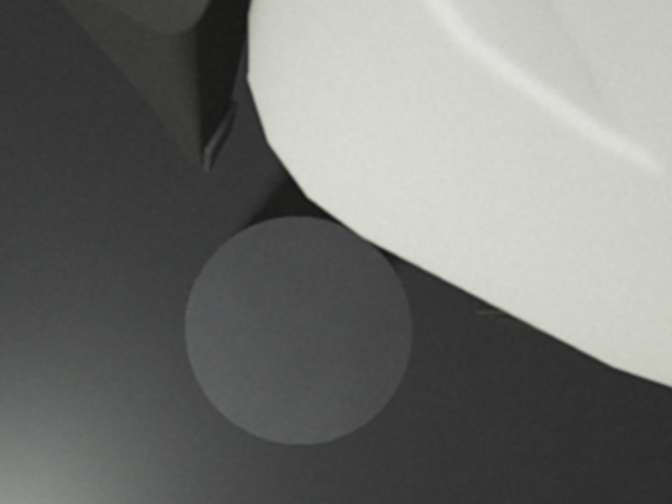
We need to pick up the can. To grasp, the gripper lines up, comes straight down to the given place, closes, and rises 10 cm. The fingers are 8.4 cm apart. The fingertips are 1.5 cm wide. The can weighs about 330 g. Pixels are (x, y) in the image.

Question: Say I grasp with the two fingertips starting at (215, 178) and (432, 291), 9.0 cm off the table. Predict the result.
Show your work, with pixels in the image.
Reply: Way in: clear.
The fingers overlap it by 3.2 cm from their tips.
They meet a corner or a slope.
That's too steep for friction to hold.
Answer: It slips out as the fingers close.
